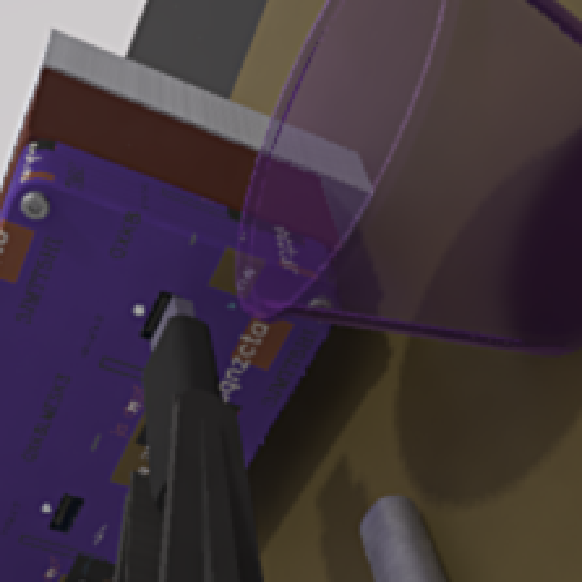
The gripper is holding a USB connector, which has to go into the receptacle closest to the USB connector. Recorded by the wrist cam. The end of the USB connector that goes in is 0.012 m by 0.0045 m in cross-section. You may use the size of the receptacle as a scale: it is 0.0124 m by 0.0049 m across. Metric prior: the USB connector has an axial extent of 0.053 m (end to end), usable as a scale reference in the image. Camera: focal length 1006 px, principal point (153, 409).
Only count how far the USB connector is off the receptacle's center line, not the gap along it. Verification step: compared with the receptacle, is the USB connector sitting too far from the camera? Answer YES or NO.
NO
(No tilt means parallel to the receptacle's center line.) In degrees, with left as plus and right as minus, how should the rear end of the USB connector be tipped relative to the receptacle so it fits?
+3°
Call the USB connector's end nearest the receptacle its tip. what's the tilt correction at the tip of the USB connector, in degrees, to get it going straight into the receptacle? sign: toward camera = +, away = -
+3°
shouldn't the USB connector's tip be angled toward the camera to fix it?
yes
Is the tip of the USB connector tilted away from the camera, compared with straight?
Yes
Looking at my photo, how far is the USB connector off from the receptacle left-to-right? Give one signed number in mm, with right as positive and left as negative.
+2.2 mm
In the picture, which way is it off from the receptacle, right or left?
right
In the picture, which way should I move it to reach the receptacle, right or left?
left
